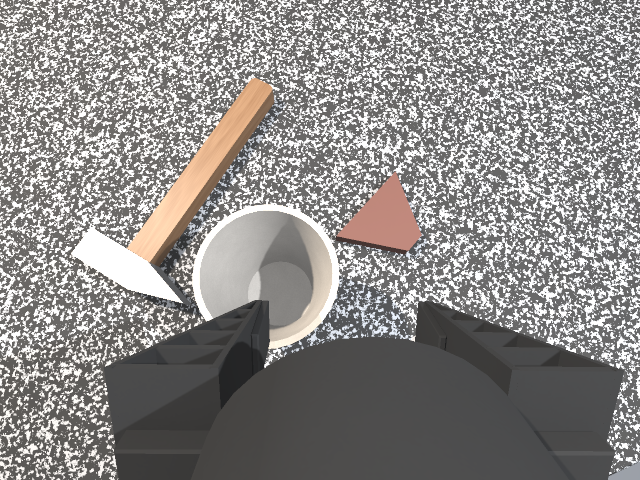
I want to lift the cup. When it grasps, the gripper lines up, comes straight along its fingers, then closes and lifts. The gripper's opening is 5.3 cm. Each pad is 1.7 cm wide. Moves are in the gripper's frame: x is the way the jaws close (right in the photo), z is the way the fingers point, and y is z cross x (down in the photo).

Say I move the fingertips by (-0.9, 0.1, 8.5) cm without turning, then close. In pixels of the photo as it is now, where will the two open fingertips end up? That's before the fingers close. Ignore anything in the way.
(271, 254) and (364, 255)

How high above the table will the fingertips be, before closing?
7.3 cm

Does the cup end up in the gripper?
Yes

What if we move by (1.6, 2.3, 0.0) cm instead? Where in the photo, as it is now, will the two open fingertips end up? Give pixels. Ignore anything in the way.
(314, 378) and (454, 379)

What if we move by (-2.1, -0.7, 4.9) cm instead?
(238, 260) and (349, 261)
